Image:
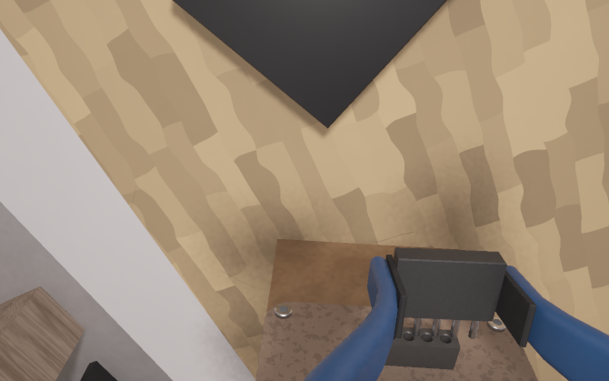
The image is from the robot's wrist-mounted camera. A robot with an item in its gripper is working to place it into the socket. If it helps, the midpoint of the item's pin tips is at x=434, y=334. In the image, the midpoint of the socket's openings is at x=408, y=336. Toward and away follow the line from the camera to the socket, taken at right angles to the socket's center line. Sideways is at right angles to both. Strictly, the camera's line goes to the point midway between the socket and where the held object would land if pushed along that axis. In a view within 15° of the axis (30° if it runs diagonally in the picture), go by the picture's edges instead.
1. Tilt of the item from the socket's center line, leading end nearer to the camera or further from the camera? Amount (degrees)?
Nearer, 6 degrees
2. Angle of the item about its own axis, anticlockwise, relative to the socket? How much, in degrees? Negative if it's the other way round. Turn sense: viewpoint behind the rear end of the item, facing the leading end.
0
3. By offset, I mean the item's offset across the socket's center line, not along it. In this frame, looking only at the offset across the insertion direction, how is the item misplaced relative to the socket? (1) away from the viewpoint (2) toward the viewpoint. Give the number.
1
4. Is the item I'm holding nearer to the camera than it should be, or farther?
It's farther than it should be.
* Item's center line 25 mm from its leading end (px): x=449, y=256
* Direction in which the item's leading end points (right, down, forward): [-0.02, 0.90, 0.45]
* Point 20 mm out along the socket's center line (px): x=421, y=279
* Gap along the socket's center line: 0.5 mm
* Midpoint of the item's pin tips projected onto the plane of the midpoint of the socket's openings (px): x=434, y=336
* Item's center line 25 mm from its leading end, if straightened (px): x=454, y=262
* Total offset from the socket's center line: 7.2 mm
